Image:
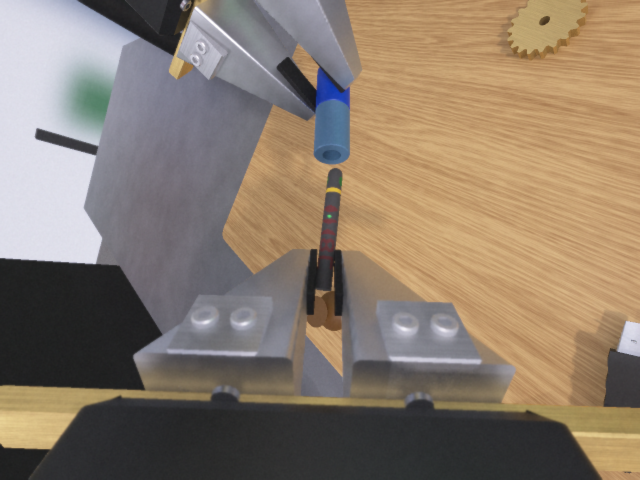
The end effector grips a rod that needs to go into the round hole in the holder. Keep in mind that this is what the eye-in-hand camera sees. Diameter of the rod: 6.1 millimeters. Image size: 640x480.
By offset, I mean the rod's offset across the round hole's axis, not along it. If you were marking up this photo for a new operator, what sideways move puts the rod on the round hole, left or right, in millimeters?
Left, 1.9 mm
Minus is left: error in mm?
1.9 mm
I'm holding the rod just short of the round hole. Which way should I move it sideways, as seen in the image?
Left.
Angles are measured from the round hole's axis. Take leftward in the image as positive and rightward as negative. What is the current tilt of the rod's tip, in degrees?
-4°
